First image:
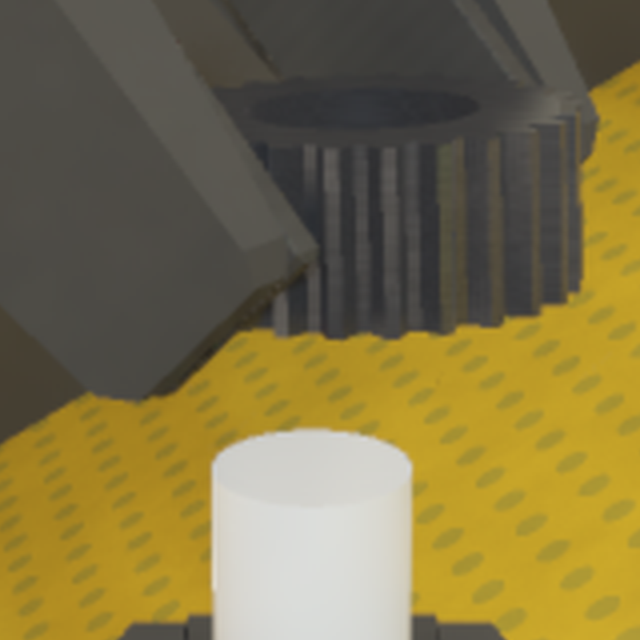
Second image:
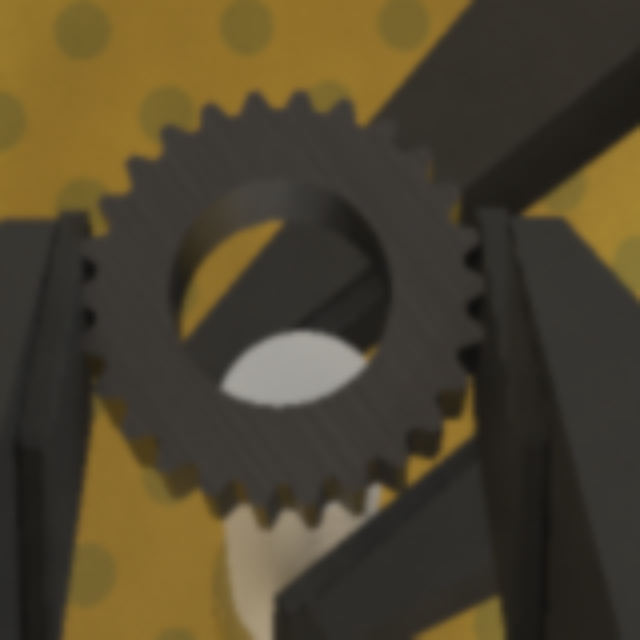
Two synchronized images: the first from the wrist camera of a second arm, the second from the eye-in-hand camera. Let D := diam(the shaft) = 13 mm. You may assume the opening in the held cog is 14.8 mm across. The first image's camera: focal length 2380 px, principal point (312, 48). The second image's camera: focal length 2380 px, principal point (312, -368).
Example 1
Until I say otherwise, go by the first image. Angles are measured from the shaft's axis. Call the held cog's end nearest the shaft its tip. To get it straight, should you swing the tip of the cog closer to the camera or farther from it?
farther
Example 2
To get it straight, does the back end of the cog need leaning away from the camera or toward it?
Toward the camera
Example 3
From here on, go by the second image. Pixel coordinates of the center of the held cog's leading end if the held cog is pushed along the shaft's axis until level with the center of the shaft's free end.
(285, 373)
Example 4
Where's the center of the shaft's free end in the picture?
(302, 420)
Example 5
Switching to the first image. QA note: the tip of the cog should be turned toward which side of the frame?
Left
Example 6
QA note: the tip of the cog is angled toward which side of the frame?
Right
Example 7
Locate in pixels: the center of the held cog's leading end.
(367, 282)
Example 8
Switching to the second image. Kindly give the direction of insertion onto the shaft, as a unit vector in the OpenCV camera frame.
[-0.01, 0.52, 0.85]
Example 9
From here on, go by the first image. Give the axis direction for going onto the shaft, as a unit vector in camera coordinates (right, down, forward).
[0.00, 0.98, 0.21]
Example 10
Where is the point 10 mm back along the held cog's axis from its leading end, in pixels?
(363, 127)
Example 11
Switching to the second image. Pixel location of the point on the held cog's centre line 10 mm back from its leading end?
(280, 293)
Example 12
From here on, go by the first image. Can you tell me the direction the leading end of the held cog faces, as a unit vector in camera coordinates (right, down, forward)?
[0.03, 0.99, 0.15]
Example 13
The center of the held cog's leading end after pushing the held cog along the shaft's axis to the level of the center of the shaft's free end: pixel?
(366, 474)
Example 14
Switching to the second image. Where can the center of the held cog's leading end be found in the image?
(286, 325)
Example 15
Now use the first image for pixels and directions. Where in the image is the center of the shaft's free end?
(311, 467)
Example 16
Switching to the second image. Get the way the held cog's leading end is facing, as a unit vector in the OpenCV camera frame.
[0.02, 0.47, 0.88]
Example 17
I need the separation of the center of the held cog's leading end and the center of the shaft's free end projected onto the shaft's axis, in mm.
12.9 mm
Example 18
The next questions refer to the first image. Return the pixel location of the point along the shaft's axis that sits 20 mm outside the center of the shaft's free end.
(312, 169)
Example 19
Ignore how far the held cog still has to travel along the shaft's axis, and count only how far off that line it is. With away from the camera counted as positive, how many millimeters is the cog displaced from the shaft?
-1.1 mm
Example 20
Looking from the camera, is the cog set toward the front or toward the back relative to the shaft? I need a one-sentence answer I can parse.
It is set toward the front.
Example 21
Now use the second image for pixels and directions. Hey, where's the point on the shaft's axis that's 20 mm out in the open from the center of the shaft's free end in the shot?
(304, 348)
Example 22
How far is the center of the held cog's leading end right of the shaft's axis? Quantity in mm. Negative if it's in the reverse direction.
-1.2
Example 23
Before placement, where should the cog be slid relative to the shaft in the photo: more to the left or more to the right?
It should be slid more to the right.
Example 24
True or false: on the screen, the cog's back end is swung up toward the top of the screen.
False
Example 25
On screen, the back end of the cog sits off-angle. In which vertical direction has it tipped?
Down
